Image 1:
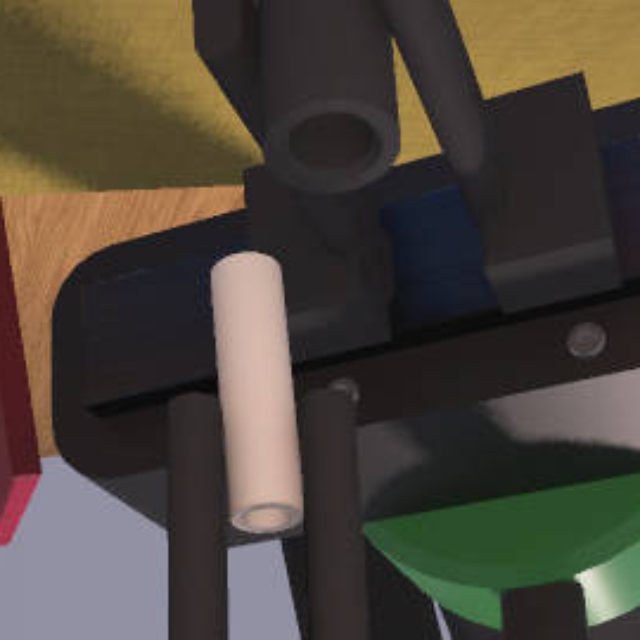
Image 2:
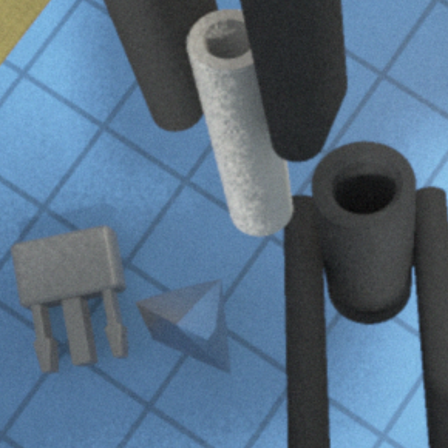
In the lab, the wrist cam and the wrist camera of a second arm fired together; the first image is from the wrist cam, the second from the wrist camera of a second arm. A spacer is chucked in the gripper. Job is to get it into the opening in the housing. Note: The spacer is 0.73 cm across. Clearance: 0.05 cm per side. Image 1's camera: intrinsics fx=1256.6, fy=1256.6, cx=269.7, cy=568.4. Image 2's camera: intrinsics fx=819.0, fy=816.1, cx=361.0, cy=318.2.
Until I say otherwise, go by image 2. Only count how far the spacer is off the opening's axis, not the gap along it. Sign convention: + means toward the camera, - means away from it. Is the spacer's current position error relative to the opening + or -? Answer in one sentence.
The error is +.

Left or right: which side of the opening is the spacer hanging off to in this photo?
left

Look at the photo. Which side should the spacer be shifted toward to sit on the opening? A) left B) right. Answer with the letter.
B

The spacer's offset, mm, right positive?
-12.8 mm

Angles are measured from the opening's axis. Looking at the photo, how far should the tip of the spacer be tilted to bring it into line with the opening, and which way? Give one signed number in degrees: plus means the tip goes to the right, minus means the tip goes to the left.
2°

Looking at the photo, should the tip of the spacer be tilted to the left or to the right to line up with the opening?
To the right.
